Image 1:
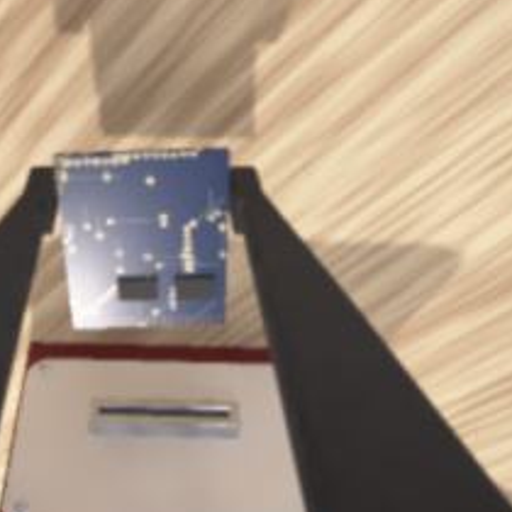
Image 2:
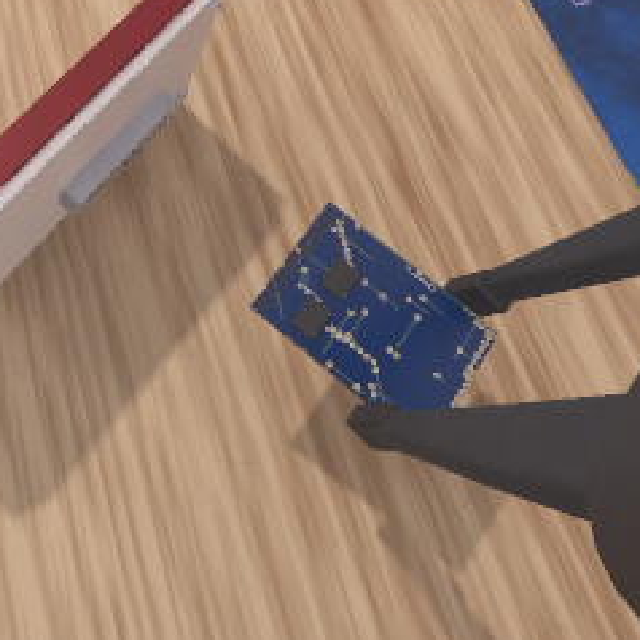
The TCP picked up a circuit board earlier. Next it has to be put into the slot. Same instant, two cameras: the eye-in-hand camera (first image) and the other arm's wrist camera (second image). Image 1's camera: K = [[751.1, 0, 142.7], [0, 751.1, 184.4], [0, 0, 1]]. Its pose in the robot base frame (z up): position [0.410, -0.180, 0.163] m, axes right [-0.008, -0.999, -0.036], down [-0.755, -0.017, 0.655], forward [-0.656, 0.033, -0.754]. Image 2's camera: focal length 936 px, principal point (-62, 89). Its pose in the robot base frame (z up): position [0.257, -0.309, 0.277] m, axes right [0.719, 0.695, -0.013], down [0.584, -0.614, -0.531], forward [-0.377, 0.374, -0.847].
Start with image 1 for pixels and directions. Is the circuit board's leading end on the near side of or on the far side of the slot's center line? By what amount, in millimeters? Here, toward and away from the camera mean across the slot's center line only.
6 mm to the near side

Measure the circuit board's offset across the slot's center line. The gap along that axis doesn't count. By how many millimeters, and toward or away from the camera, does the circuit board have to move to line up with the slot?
6 mm away from the camera.

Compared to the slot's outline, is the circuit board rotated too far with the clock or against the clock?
against

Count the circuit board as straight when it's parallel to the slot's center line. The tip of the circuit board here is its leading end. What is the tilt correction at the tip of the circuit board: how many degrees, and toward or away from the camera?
7° away from the camera

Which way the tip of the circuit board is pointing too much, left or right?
It points too much to the right.

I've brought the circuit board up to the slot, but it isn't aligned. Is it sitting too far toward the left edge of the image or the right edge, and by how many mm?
The left edge, 4 mm

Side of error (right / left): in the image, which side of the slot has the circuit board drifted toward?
Left
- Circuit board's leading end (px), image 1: (149, 324)
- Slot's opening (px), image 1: (163, 411)
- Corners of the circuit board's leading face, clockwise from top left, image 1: (75, 324), (224, 320), (225, 324), (74, 328)
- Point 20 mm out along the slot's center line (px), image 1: (164, 372)
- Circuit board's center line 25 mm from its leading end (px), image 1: (145, 249)
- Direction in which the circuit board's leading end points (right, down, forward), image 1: [0.04, 0.83, 0.56]
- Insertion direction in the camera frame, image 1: [0.01, 0.76, 0.66]
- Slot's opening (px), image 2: (129, 159)
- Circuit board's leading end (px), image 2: (290, 252)
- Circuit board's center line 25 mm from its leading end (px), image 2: (370, 316)
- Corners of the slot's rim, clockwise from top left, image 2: (171, 114), (169, 118), (85, 206), (86, 202)
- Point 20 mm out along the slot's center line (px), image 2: (185, 202)
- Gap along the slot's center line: 50 mm
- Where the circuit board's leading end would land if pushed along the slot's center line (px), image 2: (141, 140)
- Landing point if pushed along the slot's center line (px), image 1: (150, 429)
